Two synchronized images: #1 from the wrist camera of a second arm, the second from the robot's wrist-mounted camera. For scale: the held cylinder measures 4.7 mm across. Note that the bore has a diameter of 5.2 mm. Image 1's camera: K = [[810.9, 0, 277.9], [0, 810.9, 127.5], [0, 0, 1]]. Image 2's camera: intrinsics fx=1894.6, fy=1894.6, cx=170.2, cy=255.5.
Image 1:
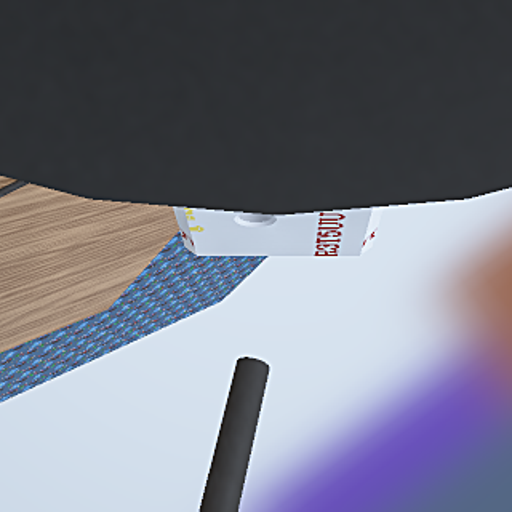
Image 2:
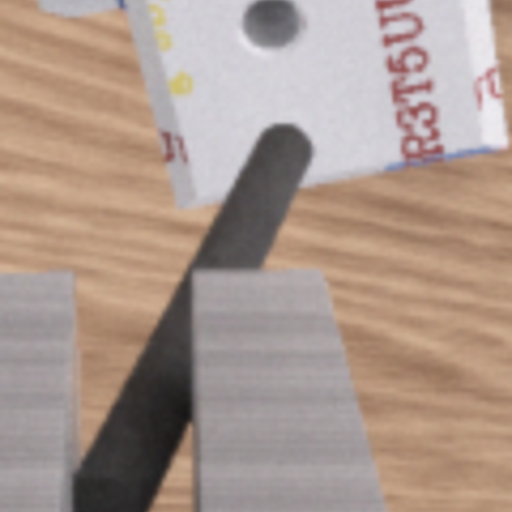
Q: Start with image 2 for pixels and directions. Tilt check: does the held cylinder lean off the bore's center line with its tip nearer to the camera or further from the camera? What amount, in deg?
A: Further, 11°
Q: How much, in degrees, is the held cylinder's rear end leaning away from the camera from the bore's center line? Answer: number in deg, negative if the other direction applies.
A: -11
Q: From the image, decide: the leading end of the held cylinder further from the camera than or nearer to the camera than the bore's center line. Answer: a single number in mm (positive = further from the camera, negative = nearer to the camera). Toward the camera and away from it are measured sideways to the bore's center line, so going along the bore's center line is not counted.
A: 0
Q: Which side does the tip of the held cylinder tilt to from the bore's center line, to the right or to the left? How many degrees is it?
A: Right, 13°
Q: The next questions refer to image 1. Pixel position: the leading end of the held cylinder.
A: (253, 365)
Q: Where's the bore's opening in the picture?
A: (255, 219)
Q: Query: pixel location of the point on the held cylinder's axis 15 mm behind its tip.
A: (226, 476)
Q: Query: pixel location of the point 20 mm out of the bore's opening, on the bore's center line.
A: (253, 355)
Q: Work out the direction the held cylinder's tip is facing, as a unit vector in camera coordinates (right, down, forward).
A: [0.20, -0.75, 0.63]
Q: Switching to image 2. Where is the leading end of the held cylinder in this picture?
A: (284, 150)
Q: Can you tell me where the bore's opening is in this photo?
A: (271, 26)
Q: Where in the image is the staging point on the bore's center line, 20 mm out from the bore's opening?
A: (283, 142)
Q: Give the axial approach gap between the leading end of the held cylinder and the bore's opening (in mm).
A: 21 mm
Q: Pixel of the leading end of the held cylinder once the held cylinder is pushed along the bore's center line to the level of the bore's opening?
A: (271, 26)
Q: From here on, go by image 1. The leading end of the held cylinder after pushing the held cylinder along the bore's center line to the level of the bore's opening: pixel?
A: (255, 219)
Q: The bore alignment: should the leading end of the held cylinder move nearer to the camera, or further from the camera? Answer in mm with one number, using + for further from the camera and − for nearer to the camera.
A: 0
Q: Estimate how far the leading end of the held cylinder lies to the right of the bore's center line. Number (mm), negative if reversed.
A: 0
